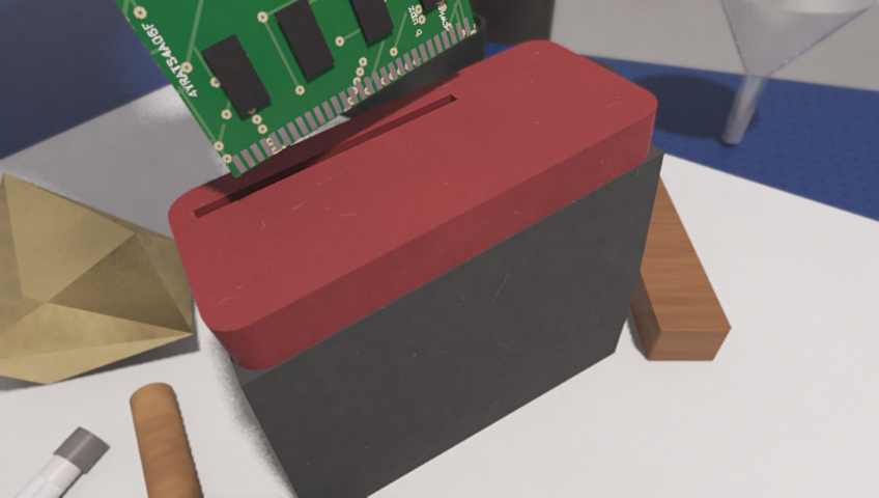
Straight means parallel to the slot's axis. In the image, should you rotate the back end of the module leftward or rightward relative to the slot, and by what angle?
Rightward, 7°

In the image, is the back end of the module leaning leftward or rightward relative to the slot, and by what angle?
Leftward, 7°

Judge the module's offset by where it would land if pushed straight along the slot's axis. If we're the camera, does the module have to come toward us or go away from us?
toward us

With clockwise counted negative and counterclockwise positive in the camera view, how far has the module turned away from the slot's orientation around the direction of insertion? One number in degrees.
+6°

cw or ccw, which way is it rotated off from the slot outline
ccw

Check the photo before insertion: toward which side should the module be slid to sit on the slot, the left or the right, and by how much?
The left, 9.2 mm

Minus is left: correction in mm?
-9.2 mm

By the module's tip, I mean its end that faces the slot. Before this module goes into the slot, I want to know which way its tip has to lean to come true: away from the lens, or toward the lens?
Away from the lens
